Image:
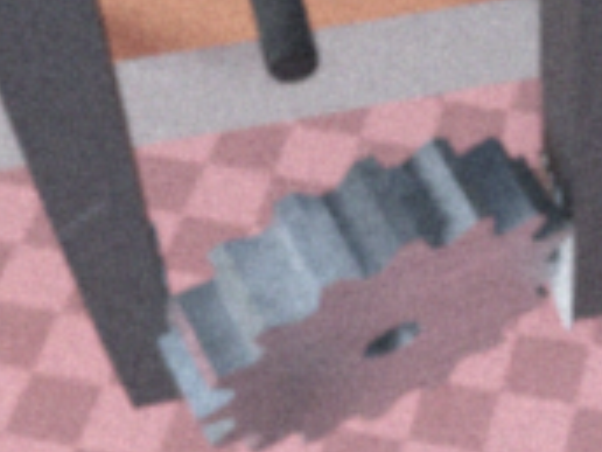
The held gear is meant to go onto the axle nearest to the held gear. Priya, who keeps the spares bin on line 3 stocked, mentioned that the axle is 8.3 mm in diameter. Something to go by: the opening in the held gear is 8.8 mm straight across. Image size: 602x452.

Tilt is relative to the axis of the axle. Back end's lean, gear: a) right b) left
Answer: a
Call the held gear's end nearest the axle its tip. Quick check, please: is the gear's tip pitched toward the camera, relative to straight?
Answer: Yes
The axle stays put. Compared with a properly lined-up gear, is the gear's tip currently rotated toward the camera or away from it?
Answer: The tip is rotated 17° toward the camera.
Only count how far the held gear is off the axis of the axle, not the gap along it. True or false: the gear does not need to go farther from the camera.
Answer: True
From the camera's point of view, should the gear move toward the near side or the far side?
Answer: Toward the near side.
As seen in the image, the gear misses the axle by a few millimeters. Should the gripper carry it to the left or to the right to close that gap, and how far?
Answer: To the left, 1 mm
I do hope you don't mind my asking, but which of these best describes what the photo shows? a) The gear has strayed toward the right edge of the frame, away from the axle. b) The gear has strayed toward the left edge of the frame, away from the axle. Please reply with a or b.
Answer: a
